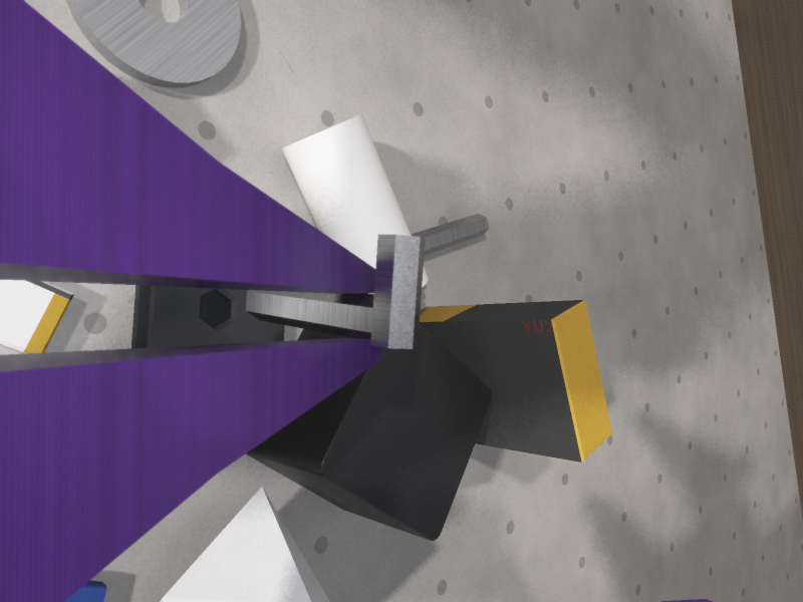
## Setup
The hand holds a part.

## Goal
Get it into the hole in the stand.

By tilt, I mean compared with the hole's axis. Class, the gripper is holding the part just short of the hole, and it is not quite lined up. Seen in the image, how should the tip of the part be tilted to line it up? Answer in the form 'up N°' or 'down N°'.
down 7.2°
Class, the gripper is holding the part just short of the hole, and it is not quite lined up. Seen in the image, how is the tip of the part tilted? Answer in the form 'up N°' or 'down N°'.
up 7.2°
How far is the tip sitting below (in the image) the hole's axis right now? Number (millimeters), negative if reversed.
-1.0
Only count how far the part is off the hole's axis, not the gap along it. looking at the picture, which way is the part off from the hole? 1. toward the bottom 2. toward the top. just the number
2
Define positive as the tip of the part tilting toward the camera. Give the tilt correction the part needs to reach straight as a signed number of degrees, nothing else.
-3.6
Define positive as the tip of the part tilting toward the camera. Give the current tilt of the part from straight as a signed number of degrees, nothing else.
3.6
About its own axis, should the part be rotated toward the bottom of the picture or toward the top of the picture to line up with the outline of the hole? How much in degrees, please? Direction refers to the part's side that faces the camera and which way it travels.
up, 3.9 degrees
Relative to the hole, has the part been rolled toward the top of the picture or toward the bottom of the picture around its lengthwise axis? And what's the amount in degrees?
down, 3.9 degrees
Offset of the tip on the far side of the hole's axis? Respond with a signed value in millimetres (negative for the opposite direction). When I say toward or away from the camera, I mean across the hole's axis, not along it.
-0.8
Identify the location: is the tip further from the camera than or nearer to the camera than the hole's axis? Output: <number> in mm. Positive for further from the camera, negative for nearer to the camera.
-0.8
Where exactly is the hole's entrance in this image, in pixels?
[218, 308]
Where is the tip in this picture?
[259, 301]
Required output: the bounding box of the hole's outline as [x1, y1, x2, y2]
[203, 291, 233, 325]
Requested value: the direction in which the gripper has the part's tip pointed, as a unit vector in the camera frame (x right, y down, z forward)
[-0.72, -0.08, 0.69]
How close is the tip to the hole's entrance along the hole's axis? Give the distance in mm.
21.5 mm
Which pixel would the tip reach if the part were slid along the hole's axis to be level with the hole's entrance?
[215, 304]
